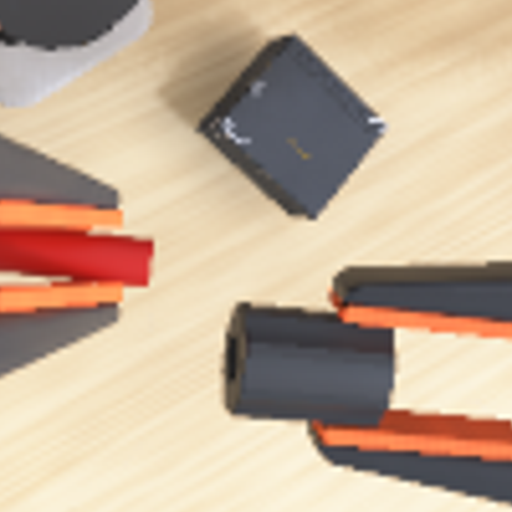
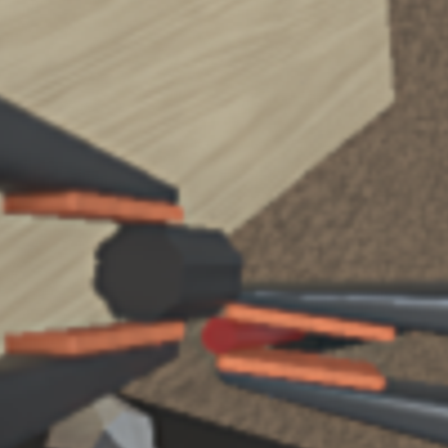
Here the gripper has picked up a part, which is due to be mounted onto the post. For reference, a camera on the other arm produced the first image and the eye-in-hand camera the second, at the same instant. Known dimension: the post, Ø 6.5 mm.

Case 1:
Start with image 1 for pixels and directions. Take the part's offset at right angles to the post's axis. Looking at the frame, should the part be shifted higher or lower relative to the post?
Higher

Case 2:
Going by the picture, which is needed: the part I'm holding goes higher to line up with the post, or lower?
higher
